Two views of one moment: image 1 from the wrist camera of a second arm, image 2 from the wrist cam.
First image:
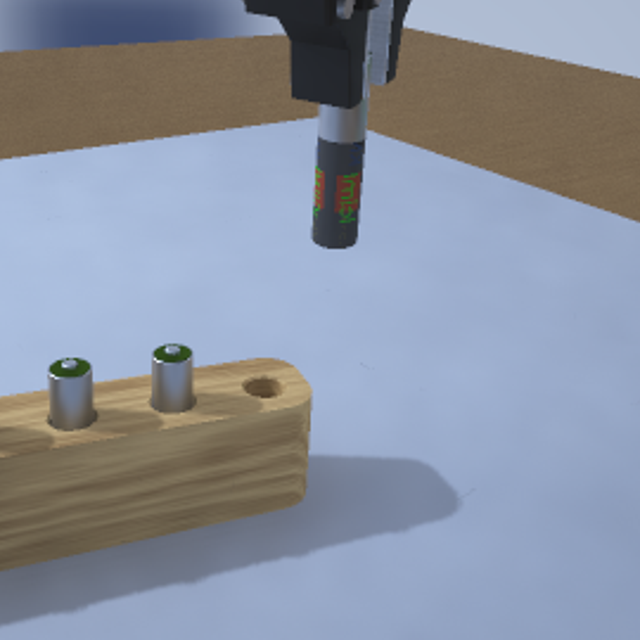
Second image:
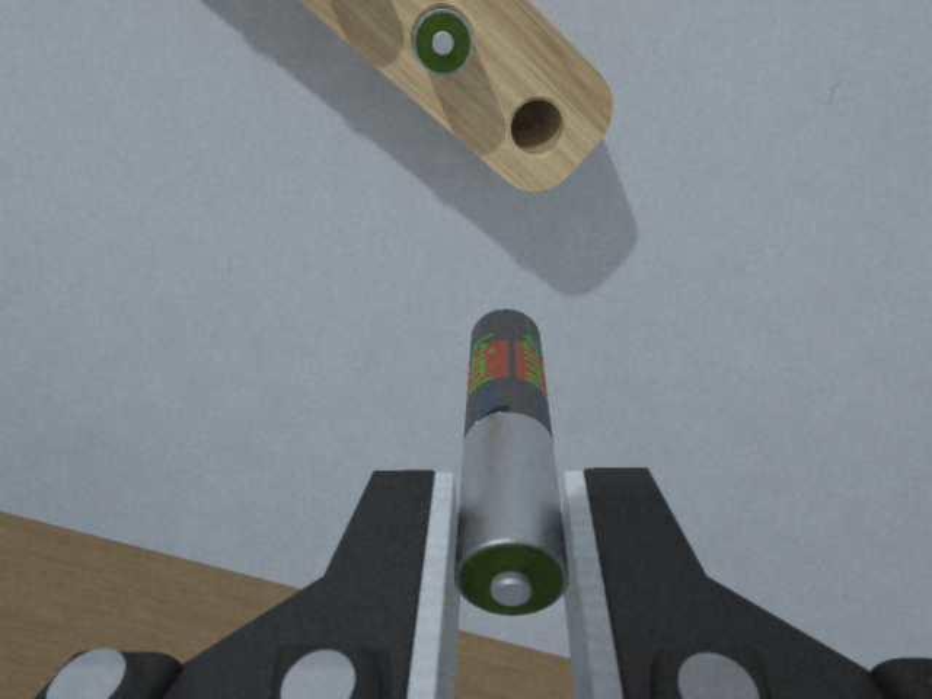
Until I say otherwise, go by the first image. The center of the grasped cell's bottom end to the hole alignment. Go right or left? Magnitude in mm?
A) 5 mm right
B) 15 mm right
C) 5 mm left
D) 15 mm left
D
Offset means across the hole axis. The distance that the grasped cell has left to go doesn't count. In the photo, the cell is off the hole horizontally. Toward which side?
The right side
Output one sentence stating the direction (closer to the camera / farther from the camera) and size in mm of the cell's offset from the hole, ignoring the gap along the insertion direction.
The cell is 20 mm closer to the camera.
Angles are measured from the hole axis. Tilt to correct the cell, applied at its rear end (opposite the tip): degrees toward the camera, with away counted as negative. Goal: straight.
-5°
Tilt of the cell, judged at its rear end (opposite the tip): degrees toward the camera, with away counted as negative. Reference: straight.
5°
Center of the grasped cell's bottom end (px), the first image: (334, 240)
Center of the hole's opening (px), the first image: (265, 386)
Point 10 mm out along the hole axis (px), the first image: (266, 353)
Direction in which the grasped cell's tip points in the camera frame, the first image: [-0.06, 0.89, 0.46]
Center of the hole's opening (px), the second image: (537, 128)
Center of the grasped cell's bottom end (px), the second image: (505, 338)
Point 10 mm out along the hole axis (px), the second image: (544, 136)
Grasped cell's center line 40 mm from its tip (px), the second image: (510, 547)
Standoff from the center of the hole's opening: 50 mm
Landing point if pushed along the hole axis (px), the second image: (484, 233)
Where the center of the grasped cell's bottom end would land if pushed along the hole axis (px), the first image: (321, 428)
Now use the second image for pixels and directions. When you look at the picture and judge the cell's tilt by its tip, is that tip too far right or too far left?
The tip is too far right.
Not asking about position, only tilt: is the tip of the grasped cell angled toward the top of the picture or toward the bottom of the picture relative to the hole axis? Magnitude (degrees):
Up, 2°
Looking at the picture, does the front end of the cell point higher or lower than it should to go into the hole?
higher
